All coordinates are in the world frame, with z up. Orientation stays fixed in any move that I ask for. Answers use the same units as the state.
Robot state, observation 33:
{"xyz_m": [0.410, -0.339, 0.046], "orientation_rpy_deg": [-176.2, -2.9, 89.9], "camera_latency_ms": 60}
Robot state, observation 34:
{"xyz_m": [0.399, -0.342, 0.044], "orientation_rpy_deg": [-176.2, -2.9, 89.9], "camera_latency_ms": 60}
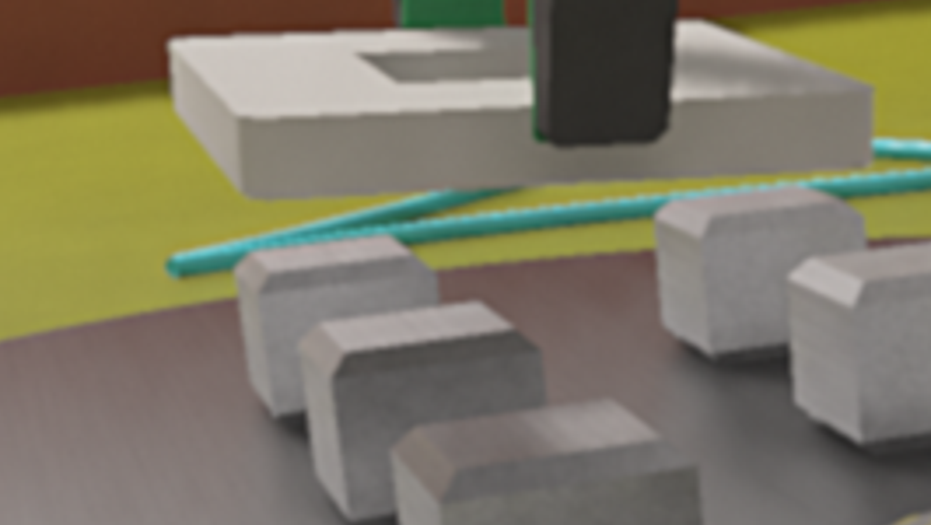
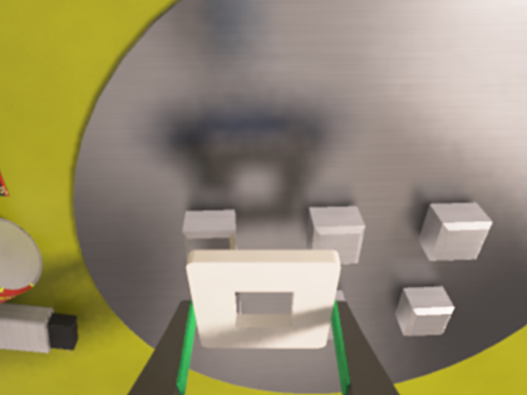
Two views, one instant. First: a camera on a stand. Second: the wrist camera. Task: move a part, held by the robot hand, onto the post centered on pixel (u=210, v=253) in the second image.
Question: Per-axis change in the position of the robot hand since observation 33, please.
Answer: [-0.011, -0.003, -0.002]
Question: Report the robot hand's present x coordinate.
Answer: 0.399 m
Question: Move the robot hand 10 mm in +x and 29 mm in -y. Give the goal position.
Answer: [0.409, -0.371, 0.044]
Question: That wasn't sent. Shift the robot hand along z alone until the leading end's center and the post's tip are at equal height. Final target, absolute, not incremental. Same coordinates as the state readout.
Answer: [0.399, -0.342, 0.024]
